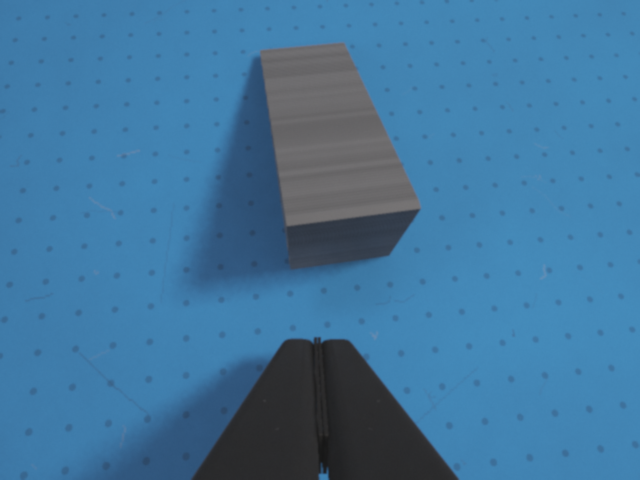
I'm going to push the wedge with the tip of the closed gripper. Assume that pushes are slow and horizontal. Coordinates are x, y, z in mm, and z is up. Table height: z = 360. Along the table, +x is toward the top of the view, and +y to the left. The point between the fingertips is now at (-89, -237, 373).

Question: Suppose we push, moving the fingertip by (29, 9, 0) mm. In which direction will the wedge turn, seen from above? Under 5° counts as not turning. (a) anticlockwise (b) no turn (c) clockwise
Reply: c

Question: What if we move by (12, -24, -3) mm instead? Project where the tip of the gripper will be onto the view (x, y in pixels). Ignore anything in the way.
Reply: (406, 305)
